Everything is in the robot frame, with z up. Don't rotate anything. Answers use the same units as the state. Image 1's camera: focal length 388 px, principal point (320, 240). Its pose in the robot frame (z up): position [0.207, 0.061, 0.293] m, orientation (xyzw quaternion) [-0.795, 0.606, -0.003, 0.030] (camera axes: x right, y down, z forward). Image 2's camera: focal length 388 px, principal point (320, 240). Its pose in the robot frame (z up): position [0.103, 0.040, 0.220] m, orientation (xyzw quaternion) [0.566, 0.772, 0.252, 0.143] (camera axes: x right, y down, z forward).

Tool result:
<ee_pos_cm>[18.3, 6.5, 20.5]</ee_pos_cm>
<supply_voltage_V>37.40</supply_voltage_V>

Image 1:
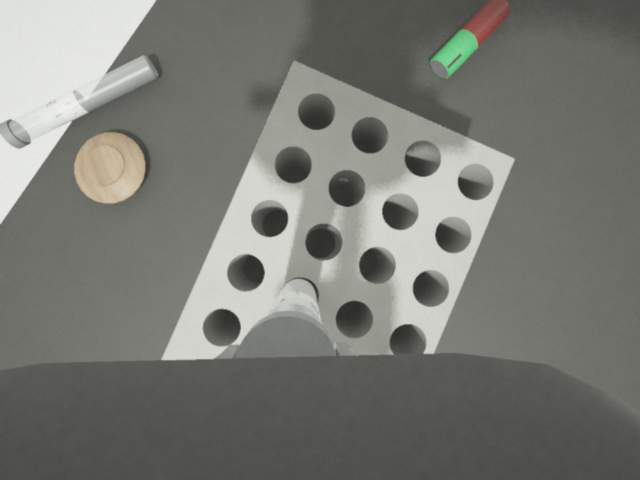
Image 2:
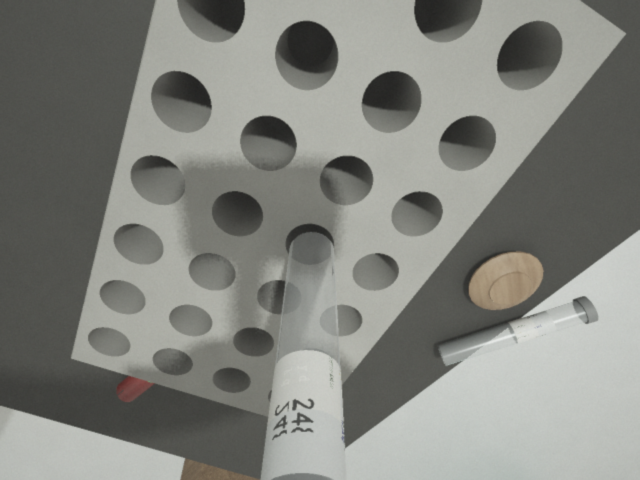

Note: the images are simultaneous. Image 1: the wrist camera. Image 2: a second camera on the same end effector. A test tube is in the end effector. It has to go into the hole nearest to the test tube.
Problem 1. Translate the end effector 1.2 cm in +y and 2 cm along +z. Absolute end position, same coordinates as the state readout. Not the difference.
[18.3, 7.7, 22.5]

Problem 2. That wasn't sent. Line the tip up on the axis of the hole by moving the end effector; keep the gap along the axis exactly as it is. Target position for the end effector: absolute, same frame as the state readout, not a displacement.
[18.3, 6.4, 20.5]
